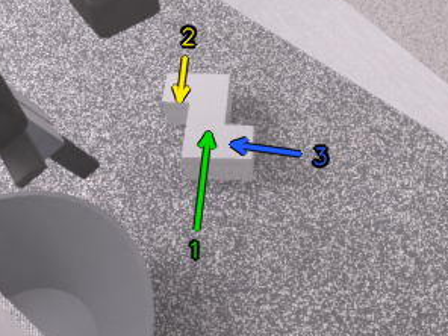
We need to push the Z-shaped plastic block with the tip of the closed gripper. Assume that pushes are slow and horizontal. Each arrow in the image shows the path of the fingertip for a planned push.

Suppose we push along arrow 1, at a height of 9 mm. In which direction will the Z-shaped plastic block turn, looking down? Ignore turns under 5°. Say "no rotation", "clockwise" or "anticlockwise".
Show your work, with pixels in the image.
The push goes from (196, 228) to (208, 134).
In the image, it goes mostly up.
The center of mass is at (208, 125). Projected to the push's height, it's at (209, 129).
The push's line passes through the center of mass.
Pushing up, through the center of mass, slides it with almost no turn.
Answer: no rotation
